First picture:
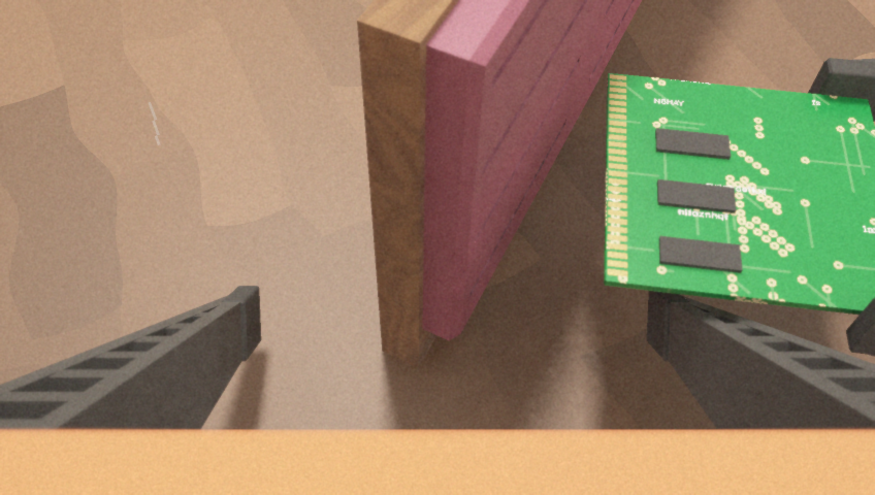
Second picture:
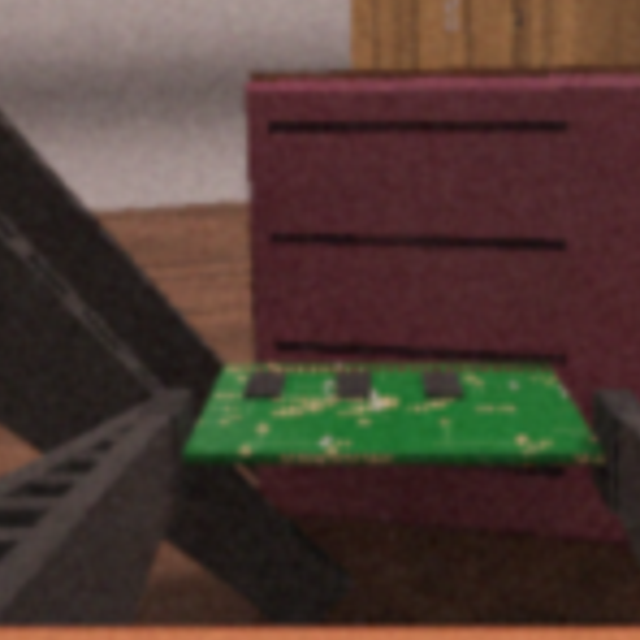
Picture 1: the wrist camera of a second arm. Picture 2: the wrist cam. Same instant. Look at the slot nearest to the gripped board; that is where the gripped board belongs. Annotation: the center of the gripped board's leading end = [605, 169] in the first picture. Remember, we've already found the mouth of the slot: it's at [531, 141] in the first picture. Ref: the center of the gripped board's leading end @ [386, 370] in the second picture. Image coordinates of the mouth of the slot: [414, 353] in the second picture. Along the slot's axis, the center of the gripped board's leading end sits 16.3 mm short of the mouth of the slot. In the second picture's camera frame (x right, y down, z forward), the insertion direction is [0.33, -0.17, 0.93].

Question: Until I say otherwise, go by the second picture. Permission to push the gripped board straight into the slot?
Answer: No. Swing the gripped board's rear end 19° left, pivoting on its leading end. Then guide it straight in.

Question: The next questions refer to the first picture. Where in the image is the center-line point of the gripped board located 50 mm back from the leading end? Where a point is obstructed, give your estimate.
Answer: [857, 196]

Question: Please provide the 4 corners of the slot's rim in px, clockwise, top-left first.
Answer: [579, 56], [578, 63], [475, 241], [476, 235]

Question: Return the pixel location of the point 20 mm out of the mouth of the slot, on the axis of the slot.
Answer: [623, 176]

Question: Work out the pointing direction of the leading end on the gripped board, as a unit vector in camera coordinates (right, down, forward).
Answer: [-0.99, -0.11, 0.06]

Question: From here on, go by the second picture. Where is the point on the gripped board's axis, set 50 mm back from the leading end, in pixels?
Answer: [392, 446]

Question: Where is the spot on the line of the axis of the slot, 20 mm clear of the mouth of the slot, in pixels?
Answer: [380, 375]

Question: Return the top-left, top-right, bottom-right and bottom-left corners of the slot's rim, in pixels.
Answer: [275, 340], [564, 354], [564, 366], [275, 351]

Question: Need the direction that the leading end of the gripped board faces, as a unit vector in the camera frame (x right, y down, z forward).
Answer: [0.00, -0.17, 0.98]

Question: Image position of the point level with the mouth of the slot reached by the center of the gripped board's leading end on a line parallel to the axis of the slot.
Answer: [414, 352]

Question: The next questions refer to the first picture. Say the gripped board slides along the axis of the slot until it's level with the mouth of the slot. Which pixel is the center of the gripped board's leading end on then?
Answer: [531, 141]

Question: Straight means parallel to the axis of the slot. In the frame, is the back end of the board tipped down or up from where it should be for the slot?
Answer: up

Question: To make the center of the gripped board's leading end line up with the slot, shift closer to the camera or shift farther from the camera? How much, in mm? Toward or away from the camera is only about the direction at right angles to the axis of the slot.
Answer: farther, 0.1 mm
